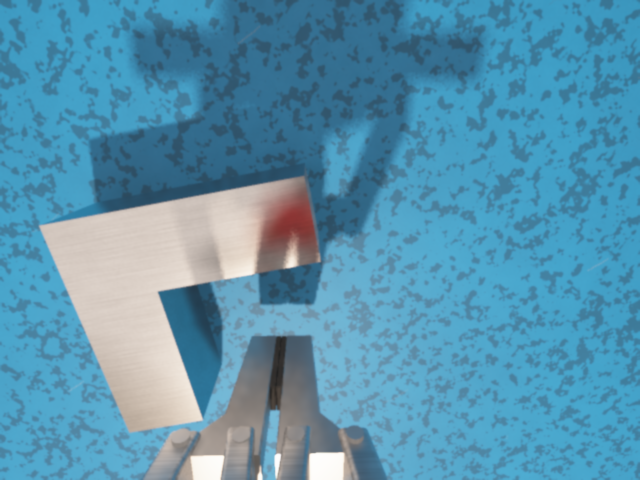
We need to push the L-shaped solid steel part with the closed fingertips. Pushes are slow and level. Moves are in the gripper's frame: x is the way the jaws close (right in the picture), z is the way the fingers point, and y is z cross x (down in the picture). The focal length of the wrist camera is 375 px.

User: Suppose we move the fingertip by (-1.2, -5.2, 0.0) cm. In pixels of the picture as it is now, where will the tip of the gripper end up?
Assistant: (242, 216)

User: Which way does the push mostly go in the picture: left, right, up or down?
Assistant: up

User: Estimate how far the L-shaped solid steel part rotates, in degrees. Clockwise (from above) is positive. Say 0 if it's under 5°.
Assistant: -23
